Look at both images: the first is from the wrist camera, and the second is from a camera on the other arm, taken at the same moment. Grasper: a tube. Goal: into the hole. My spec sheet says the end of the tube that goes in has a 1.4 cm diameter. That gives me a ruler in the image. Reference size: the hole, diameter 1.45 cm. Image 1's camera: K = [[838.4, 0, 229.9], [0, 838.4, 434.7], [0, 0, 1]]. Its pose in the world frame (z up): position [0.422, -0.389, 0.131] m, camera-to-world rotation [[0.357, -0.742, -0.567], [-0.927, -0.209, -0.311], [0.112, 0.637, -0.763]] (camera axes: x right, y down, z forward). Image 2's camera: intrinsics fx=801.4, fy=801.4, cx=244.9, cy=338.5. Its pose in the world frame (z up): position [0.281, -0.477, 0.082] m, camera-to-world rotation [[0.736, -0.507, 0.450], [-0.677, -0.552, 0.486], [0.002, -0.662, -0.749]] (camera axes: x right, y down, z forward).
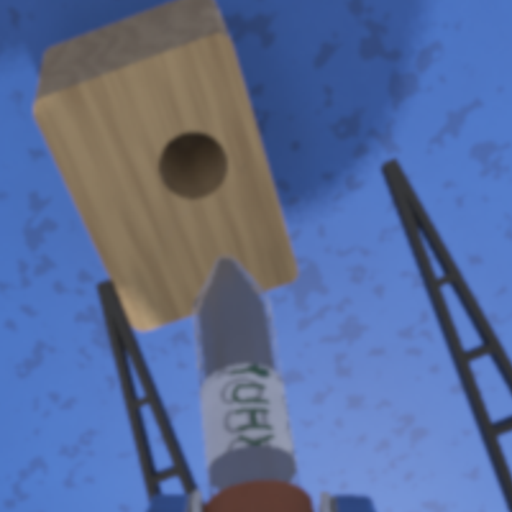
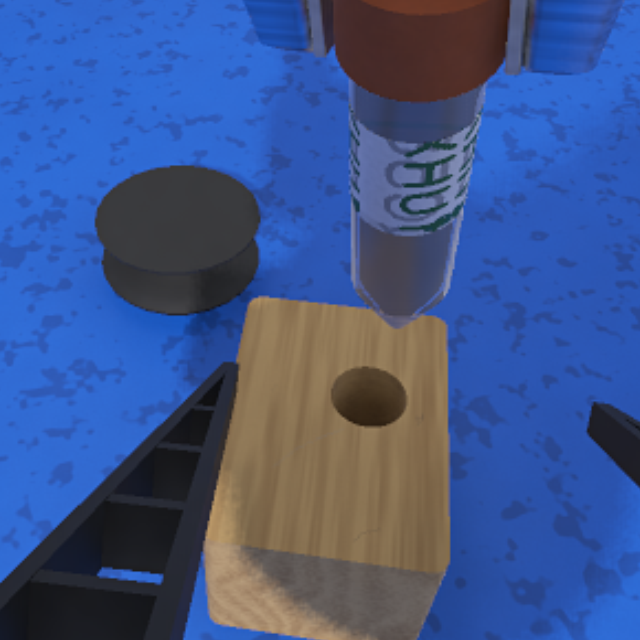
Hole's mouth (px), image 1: (193, 166)
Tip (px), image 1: (225, 261)
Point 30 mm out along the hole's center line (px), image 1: (206, 231)
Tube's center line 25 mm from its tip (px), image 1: (238, 361)
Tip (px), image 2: (397, 318)
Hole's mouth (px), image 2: (368, 396)
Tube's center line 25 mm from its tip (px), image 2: (405, 221)
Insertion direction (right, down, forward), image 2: [0.00, 0.66, 0.75]
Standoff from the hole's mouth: 29.5 mm
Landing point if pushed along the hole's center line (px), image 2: (374, 427)
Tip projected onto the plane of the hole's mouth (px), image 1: (210, 195)
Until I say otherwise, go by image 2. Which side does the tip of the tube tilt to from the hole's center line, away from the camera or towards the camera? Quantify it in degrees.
14° away
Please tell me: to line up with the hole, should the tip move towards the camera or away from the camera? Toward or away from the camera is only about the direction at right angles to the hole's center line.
Away
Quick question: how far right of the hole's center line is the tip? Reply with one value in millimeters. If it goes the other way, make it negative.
2.2
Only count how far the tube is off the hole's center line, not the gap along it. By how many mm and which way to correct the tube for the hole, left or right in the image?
2.2 mm left
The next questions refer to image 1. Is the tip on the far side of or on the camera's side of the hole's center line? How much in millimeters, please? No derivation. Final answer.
7.0 mm to the far side
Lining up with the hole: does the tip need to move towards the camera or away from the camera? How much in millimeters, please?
7.0 mm towards
